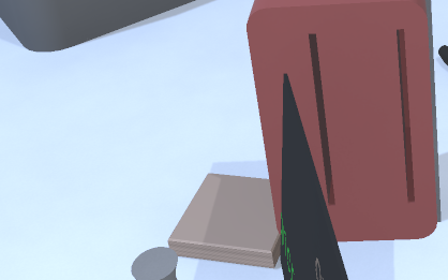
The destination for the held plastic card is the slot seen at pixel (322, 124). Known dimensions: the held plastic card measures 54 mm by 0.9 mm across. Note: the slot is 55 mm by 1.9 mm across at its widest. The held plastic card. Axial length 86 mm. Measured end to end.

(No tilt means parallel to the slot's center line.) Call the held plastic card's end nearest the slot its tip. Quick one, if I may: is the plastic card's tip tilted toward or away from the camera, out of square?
Away

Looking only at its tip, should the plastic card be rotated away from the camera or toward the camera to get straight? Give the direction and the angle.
Toward the camera, 4.4°

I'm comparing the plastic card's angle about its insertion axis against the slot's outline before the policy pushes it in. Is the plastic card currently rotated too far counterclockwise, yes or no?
No.

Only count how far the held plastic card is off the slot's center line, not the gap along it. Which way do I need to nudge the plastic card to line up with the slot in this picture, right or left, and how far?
Right, 8 mm

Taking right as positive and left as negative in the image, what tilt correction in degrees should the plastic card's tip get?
14.6°

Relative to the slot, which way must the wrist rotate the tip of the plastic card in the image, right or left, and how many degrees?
Right, 14.6 degrees
